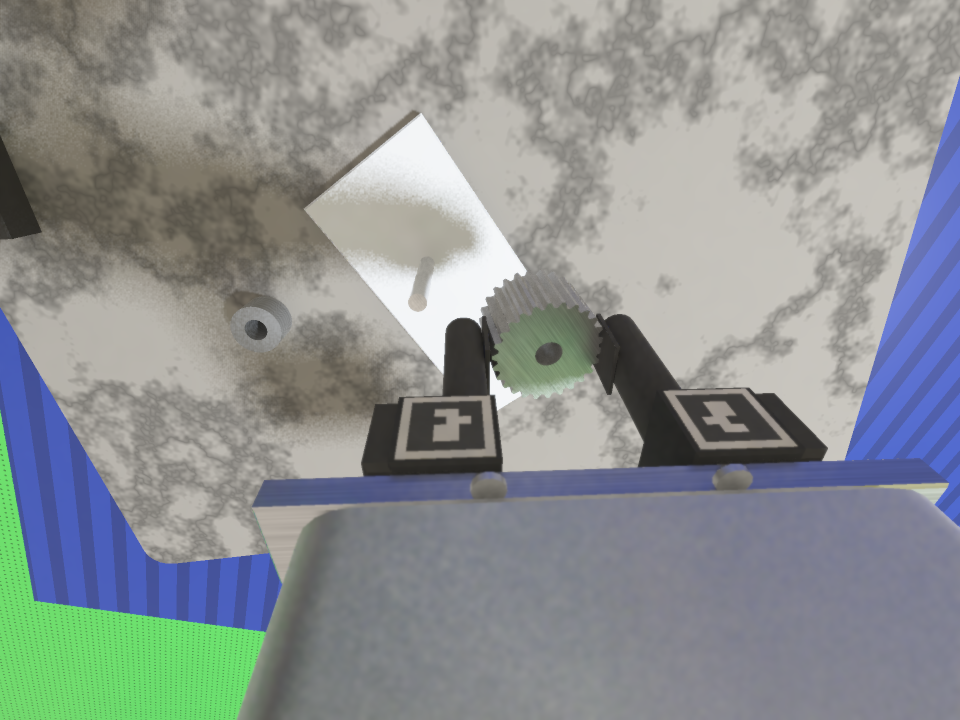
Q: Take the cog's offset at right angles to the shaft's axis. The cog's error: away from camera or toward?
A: Away from the camera.
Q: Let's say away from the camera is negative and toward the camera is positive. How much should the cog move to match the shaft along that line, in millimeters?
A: +2 mm
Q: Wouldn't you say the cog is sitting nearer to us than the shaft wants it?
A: No
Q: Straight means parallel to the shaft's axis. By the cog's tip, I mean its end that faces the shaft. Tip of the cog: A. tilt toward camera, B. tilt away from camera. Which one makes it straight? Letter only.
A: B
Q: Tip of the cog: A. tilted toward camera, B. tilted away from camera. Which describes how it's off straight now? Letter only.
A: A
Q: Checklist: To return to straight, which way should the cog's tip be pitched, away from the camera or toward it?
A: The tip should be pitched 11° away from the camera.
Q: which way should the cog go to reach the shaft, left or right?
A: left
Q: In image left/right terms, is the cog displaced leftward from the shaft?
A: No
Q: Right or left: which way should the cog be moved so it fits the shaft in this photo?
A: left
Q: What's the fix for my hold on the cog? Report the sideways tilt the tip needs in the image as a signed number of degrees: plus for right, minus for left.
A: 7°
